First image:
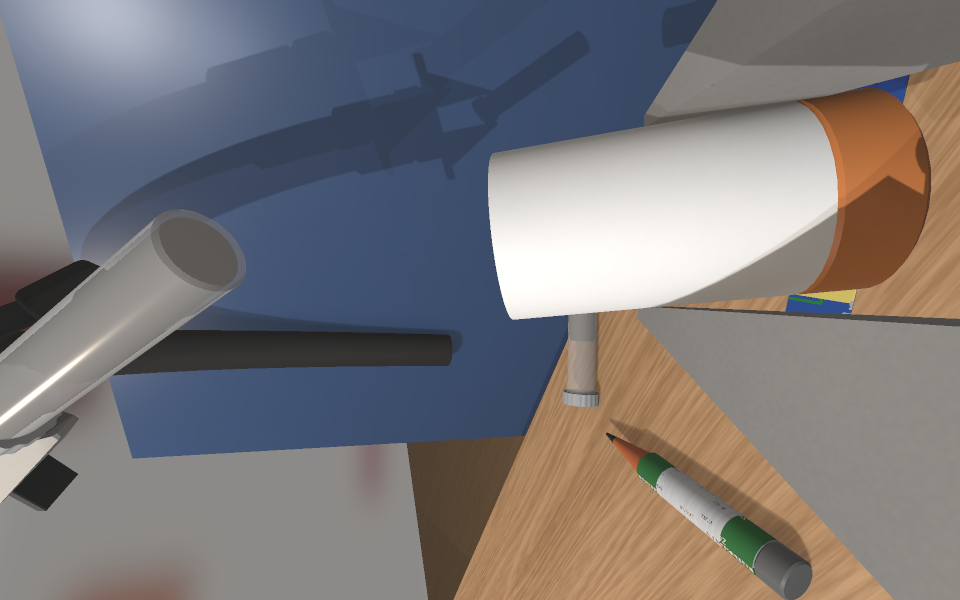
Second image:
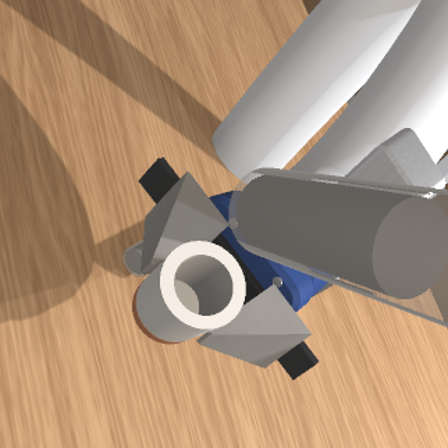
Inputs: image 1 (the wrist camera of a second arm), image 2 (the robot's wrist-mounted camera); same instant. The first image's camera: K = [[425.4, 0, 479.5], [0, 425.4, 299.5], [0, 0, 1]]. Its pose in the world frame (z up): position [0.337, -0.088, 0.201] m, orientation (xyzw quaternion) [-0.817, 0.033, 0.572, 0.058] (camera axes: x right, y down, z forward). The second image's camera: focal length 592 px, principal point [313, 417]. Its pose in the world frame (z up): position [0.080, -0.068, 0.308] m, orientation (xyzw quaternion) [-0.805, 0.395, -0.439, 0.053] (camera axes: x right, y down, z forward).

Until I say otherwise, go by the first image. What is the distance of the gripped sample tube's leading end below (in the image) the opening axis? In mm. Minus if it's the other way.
-7
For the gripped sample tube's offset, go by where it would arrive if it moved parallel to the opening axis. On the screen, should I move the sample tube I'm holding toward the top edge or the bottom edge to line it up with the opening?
bottom
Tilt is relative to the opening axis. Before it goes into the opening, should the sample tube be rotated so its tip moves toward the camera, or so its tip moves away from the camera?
It should be rotated so its tip moves away from the camera.
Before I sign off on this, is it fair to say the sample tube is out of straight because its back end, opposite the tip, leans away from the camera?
Yes
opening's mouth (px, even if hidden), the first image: [505, 238]
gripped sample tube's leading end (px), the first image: [205, 248]
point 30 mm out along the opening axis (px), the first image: [368, 256]
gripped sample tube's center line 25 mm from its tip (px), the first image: [143, 296]
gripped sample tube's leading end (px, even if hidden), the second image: [265, 212]
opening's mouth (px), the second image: [204, 285]
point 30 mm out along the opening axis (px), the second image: [229, 268]
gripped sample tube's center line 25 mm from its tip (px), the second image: [315, 225]
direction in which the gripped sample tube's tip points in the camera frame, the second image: [-0.52, -0.38, 0.76]
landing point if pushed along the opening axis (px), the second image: [194, 268]
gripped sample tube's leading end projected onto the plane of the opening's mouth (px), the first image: [502, 203]
